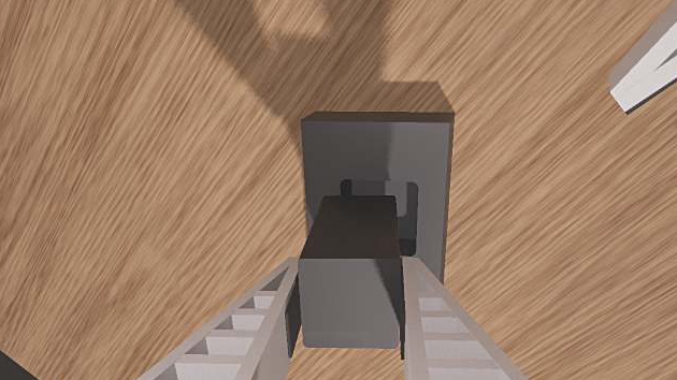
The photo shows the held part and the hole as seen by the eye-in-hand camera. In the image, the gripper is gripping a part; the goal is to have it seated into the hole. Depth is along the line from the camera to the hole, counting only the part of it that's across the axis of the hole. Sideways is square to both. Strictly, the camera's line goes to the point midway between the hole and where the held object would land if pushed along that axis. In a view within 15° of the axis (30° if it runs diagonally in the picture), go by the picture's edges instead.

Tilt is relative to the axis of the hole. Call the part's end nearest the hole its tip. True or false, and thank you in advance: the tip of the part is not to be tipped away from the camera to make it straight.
True

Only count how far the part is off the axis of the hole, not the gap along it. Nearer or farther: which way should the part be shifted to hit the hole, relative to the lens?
Nearer

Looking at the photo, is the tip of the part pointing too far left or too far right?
It's pointing too far left.

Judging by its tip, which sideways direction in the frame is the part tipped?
Left

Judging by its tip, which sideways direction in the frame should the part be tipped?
Right

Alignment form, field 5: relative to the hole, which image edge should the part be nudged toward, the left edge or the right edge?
Right edge

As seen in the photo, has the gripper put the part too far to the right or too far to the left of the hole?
It has put it too far to the left.
